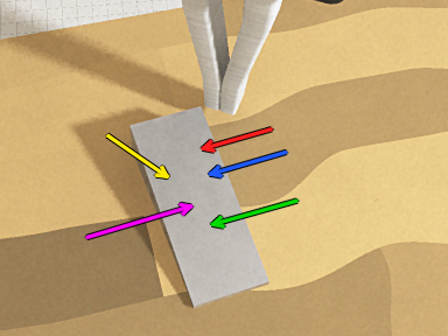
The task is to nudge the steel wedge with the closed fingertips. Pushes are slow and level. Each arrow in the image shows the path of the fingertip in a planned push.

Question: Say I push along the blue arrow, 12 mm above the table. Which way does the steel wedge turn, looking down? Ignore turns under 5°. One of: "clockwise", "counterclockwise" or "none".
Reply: none
